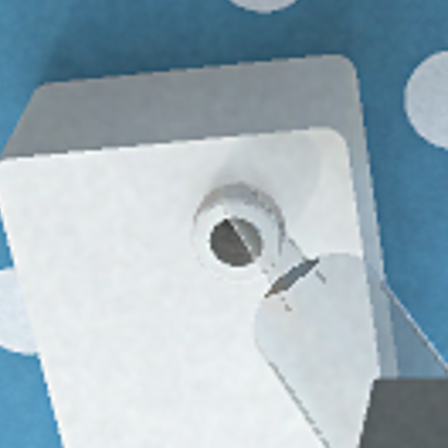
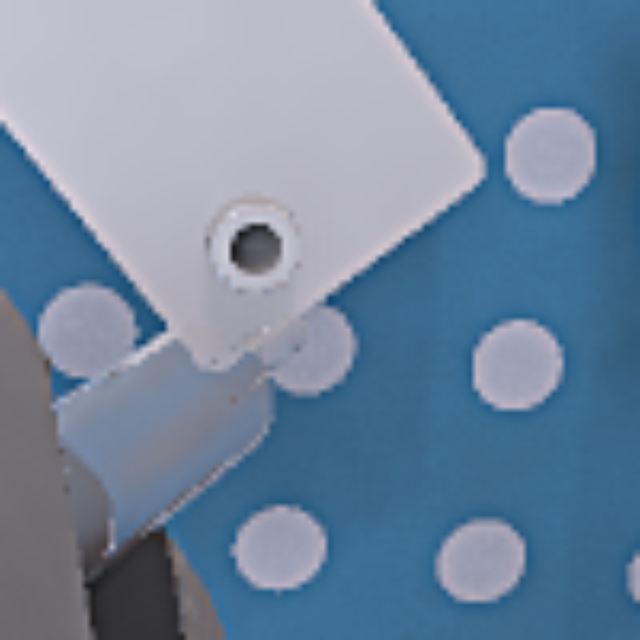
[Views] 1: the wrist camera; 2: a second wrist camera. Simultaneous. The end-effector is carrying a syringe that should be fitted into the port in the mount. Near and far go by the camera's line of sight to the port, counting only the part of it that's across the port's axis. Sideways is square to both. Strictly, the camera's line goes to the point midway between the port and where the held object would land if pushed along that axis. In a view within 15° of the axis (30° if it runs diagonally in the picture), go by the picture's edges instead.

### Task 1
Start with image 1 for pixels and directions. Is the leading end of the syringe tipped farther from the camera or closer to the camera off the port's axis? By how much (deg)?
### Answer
7° closer
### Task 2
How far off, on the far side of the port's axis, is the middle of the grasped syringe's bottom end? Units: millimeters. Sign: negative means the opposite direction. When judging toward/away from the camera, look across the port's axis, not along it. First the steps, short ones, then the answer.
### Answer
Image 1: leading end at [236, 197], port at [236, 242]
Image 2: leading end at [291, 331], port at [256, 249]
Let g be the gap along the axis, d the offset away from image 1's camera, and s the offset to the right in image 1
s ≈ -1.1 mm
In image 1 it looks -4.8 mm out along the axis: 0.44 g + 0.9 d + 0.01 s = -4.8
In image 2 it looks 10.0 mm out along the axis: 0.28 g - 0.94 d - 0.17 s = 10.0
Solving: g = 6.5 mm, d = -8.5 mm
So: -8.5
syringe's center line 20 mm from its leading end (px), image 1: [315, 308]
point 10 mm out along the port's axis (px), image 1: [227, 281]
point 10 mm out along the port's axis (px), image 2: [267, 272]
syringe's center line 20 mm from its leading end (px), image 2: [210, 389]
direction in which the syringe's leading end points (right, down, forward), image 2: [0.53, -0.37, 0.76]
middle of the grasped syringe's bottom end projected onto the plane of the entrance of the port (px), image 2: [283, 315]
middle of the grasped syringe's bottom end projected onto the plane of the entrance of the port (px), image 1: [241, 173]
